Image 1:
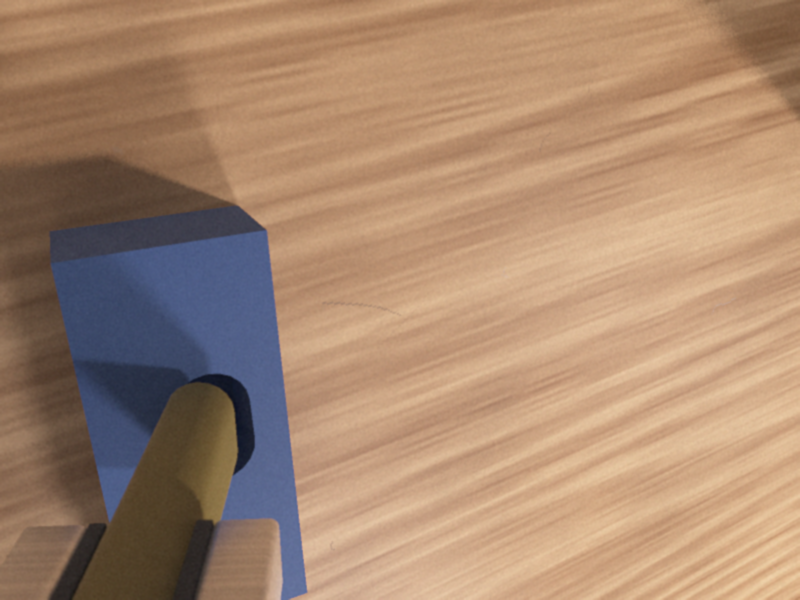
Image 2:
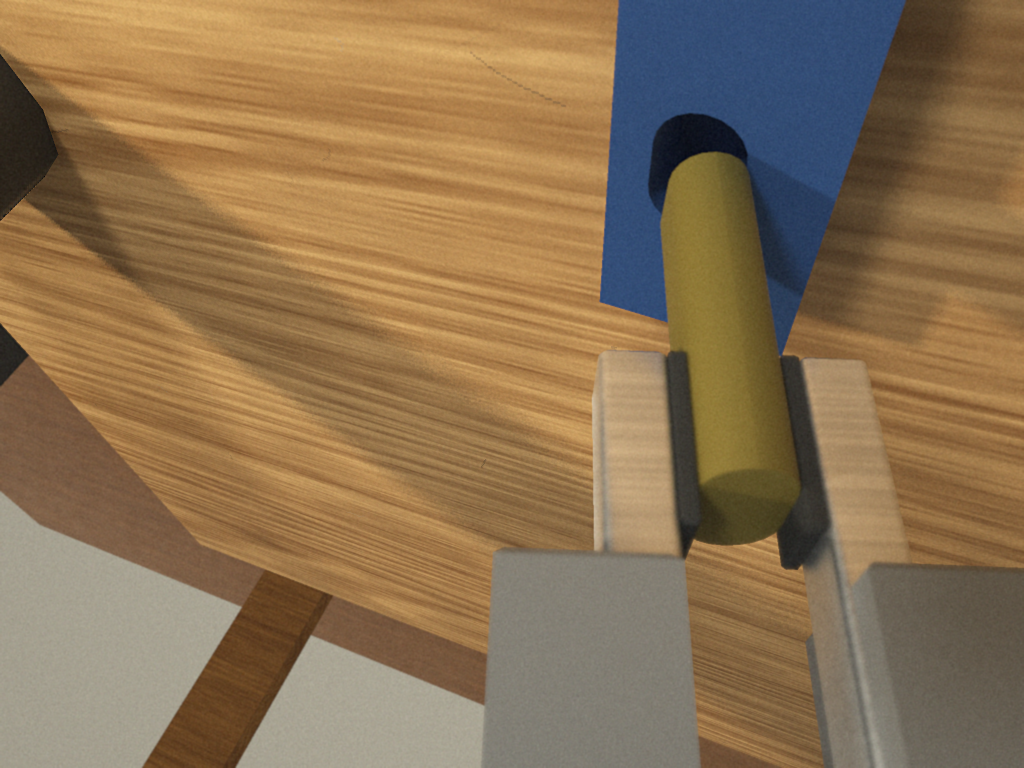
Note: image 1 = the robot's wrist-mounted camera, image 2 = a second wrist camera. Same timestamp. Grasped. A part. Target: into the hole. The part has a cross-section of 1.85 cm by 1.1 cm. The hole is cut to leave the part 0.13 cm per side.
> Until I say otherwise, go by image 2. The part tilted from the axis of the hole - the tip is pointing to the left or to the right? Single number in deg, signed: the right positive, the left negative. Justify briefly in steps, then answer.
Tip at [703, 203]
30 mm back along its center line: [723, 375]
If it were straight, that would be at [633, 361]
The difference has a component of 87.3 px to the right
At about 8.16 px/mm, that's 87.3 / 8.16 = 10.7 mm
Its tail end leans asin(10.7 / 30) = 21° that way, so its tip points to the left
=> -21
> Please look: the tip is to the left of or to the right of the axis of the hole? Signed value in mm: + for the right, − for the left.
2.6
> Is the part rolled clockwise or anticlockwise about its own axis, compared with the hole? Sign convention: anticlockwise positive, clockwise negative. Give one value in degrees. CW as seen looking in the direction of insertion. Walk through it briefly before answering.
Across its tip, its midline runs from [664, 201] to [742, 204]
Matched to the hole, that would run from [664, 203] to [742, 203]
So it's rolled about 3° clockwise
=> -3
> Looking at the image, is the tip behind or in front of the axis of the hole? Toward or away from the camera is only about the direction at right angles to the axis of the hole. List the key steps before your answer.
Image 2: tip at [703, 203], hole at [695, 175]
Image 1: tip at [202, 431], hole at [214, 428]
Let g be the gap along the axis, d the offset away from image 2's camera, and s the offset to the right in image 2
s ≈ 2.6 mm
In image 2 it looks 3.1 mm out along the axis: 0.67 g + 0.74 d - 0.01 s = 3.1
In image 1 it looks -0.4 mm out along the axis: 0.5 g - 0.79 d - 0.34 s = -0.4
Solving: g = 3.1 mm, d = 1.4 mm
=> Behind
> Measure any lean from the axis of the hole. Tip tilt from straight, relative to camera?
4° away from the camera.
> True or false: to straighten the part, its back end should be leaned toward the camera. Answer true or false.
false
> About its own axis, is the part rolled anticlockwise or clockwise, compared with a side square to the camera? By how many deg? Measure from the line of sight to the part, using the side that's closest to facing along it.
15 degrees clockwise
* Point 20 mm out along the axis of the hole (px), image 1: [241, 490]
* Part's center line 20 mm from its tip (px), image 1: [175, 506]
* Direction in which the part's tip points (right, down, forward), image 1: [-0.06, -0.36, 0.93]
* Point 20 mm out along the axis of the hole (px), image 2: [651, 272]
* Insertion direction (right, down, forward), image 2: [0.40, -0.76, 0.51]
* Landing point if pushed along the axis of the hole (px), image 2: [709, 189]
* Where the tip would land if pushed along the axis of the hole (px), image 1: [199, 423]
